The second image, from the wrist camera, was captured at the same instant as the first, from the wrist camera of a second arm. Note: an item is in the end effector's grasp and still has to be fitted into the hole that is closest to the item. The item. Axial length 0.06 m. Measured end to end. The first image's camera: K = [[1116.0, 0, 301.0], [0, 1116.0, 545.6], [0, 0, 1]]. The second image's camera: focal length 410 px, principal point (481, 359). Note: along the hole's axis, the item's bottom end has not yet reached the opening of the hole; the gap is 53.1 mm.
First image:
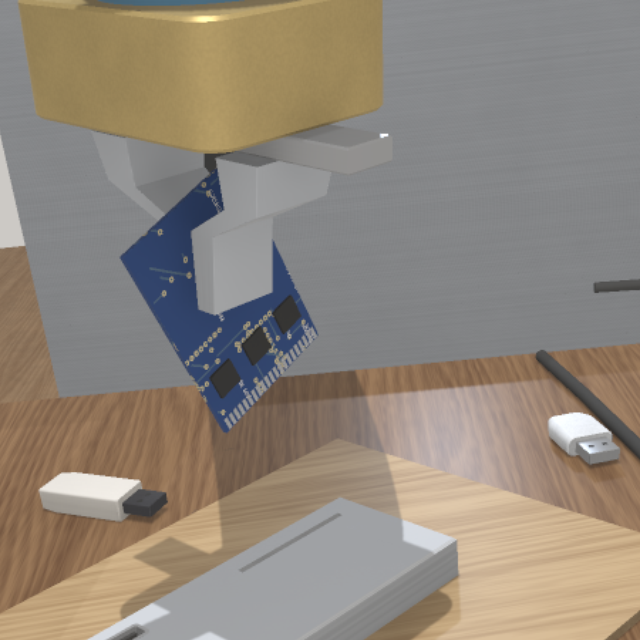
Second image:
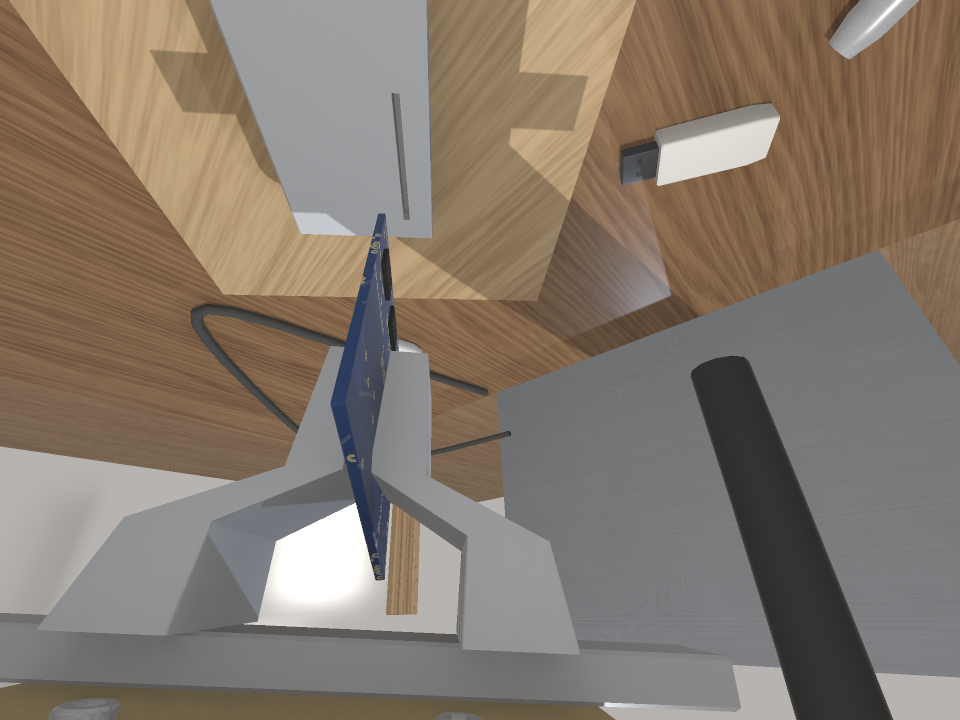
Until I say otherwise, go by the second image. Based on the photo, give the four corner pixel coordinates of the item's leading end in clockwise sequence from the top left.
(378, 214), (385, 214), (400, 362), (394, 363)
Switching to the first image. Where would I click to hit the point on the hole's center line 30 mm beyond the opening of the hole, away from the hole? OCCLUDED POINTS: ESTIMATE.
(281, 454)
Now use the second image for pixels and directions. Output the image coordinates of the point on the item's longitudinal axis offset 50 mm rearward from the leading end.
(371, 454)
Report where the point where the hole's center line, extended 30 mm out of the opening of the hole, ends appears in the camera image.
(396, 233)
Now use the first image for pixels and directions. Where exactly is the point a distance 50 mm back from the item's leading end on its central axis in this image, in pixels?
(195, 238)
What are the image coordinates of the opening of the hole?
(291, 541)
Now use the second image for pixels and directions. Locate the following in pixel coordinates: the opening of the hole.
(401, 165)
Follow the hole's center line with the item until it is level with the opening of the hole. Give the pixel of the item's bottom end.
(401, 165)
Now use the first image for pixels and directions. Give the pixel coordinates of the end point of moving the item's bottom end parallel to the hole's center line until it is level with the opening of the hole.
(291, 541)
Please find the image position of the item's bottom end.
(272, 382)
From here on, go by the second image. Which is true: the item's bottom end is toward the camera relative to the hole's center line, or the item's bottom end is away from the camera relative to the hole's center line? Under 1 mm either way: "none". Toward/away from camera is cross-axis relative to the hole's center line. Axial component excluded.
none
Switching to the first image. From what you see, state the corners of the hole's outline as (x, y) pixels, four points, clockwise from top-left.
(237, 570), (337, 512), (342, 514), (242, 572)
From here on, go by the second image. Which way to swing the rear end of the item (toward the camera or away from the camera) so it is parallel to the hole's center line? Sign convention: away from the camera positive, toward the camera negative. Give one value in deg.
22
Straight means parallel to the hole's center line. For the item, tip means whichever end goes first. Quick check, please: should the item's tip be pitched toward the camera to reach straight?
Yes
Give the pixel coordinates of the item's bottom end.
(390, 298)
